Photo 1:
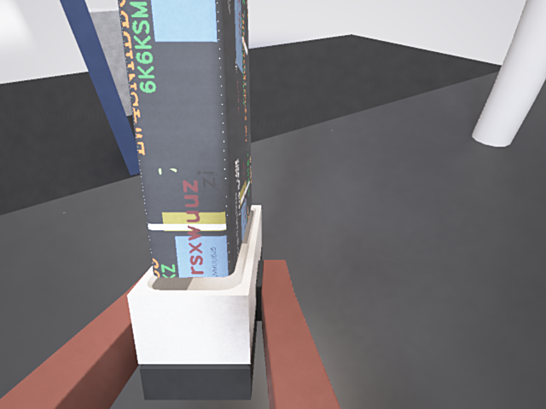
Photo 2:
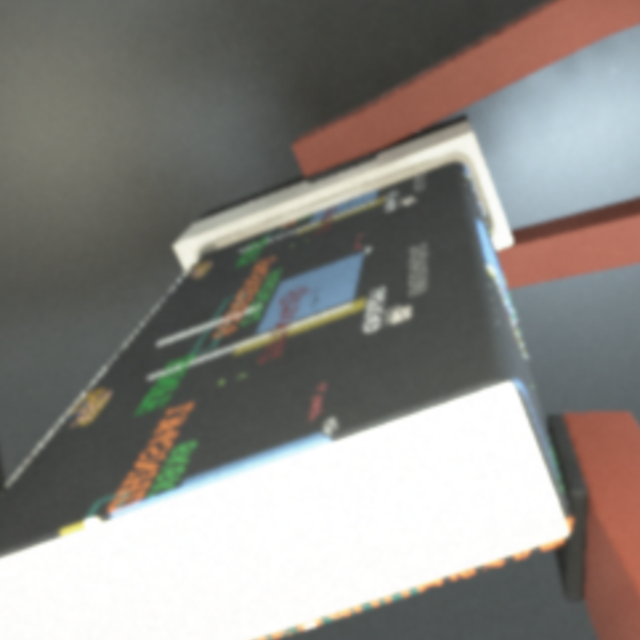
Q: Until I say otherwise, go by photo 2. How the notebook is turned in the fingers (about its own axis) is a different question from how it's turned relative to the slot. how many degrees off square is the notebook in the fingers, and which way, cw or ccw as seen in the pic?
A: 19.6° ccw
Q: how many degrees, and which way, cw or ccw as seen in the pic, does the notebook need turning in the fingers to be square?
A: 19.6° cw
